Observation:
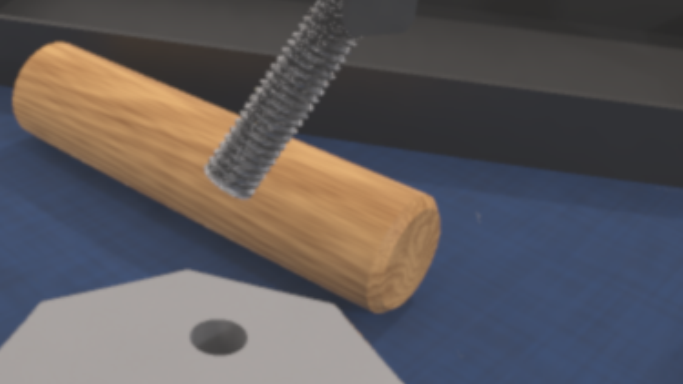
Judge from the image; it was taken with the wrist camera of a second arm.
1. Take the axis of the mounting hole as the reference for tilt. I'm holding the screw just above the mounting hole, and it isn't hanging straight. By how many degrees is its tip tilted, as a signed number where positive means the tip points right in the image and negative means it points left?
-31°
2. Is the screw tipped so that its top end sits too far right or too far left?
right
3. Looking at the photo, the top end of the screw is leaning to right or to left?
right
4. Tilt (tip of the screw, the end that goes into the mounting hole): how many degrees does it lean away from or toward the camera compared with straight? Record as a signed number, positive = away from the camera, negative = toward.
-10°
